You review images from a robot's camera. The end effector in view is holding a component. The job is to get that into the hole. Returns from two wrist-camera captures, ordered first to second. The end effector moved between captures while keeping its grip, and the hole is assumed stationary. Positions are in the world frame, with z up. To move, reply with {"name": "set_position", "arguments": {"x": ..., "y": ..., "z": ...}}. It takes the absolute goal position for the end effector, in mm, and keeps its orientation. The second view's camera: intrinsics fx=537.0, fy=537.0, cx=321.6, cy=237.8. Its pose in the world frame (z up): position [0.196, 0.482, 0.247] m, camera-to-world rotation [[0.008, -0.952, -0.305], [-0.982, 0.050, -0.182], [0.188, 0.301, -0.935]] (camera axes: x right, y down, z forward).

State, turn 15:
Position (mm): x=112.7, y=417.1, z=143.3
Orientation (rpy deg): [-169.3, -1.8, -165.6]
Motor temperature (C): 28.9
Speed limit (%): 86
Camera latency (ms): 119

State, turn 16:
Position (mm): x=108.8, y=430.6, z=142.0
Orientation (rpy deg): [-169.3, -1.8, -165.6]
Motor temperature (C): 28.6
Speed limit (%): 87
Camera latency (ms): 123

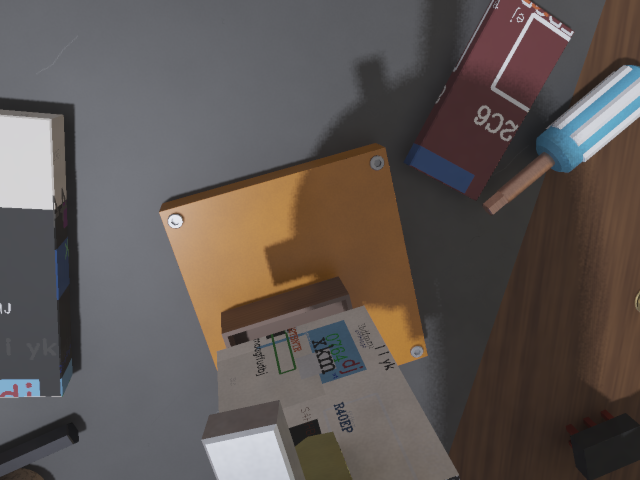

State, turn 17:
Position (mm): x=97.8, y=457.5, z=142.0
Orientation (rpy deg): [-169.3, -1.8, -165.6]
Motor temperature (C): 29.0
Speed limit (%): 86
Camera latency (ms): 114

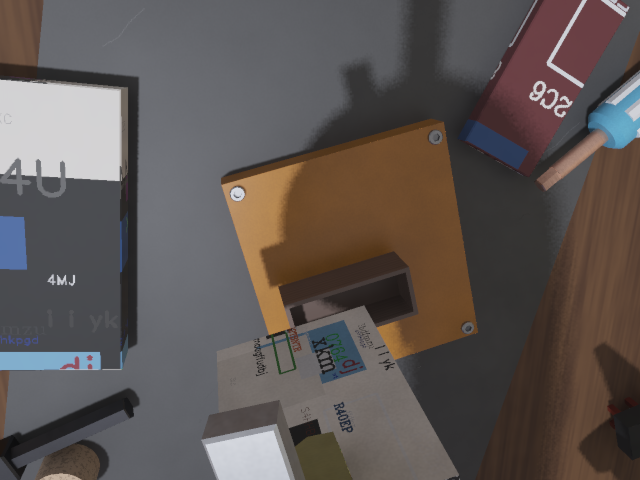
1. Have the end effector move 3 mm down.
{"name": "set_position", "arguments": {"x": 97.8, "y": 457.5, "z": 139.0}}

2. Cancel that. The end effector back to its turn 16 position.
{"name": "set_position", "arguments": {"x": 108.8, "y": 430.6, "z": 142.0}}
